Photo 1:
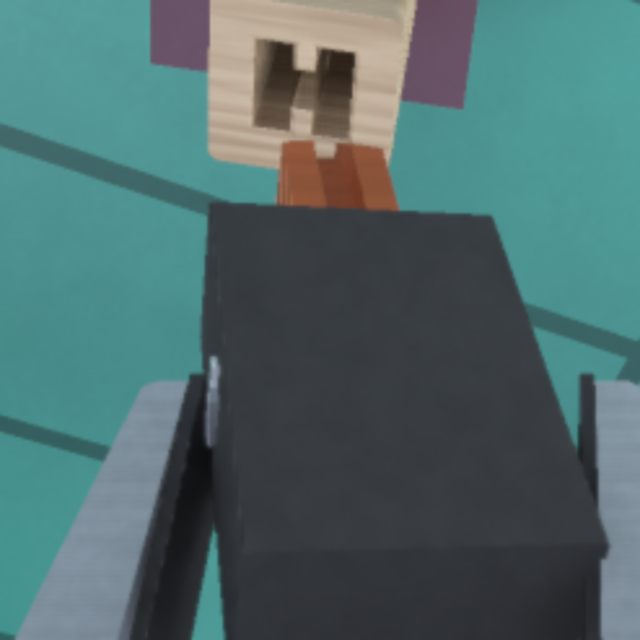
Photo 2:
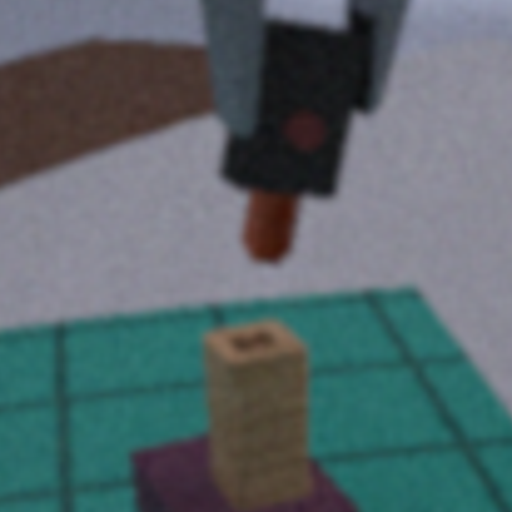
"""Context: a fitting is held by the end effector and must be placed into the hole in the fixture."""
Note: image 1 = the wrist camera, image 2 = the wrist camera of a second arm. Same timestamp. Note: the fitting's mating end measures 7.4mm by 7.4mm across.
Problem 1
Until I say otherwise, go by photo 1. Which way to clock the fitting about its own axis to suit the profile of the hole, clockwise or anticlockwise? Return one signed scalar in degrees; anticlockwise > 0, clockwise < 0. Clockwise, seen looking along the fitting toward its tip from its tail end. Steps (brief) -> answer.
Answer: Across its tip, its midline runs from (294, 164) to (350, 167)
Matched to the hole, that would run from (294, 165) to (350, 166)
So it's rolled about 2° clockwise
=> 2

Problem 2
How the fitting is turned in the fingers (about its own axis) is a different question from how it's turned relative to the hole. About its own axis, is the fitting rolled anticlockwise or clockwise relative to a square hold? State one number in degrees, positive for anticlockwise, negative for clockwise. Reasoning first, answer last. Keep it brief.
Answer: Across its tip, its midline runs from (294, 164) to (350, 167)
Square in the fingers, that would run from (294, 169) to (350, 162)
So it's rolled about 12° clockwise
=> -12

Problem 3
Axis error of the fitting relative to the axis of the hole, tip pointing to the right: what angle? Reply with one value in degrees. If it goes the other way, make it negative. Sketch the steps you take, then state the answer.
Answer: Tip at (322, 166)
30 mm back along its center line: (376, 423)
If it were straight, that would be at (261, 422)
The difference has a component of 111.3 px to the right
At about 16.48 px/mm, that's 111.3 / 16.48 = 6.8 mm
Its tail end leans asin(6.8 / 30) = 13° that way, so its tip points to the left
=> -13

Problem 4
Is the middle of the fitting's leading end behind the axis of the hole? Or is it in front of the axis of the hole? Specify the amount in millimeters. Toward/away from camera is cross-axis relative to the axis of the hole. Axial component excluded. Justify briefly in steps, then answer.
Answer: Photo 1: tip at (322, 166), hole at (302, 92)
Photo 2: tip at (263, 261), hole at (254, 340)
Let g be the gap along the axis, d the offset away from photo 1's camera, and s the offset to the right in photo 1
s ≈ 3.0 mm
In photo 1 it looks 4.9 mm out along the axis: 0.49 g + 0.87 d - 0.02 s = 4.9
In photo 2 it looks 15.0 mm out along the axis: 0.91 g - 0.4 d + 0.09 s = 15.0
Solving: g = 15.0 mm, d = -2.7 mm
=> 2.7 mm in front

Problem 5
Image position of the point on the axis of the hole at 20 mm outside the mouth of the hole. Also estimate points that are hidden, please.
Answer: (266, 220)

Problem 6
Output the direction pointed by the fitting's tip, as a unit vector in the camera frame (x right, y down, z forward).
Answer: [-0.23, -0.64, 0.73]

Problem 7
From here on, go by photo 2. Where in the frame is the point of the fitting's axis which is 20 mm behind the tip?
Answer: (282, 160)

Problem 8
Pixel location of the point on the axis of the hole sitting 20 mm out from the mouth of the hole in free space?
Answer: (249, 243)

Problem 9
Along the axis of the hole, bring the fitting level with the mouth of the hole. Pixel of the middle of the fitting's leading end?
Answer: (266, 333)

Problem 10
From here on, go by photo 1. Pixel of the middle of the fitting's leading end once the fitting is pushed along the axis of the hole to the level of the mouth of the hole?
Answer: (344, 74)
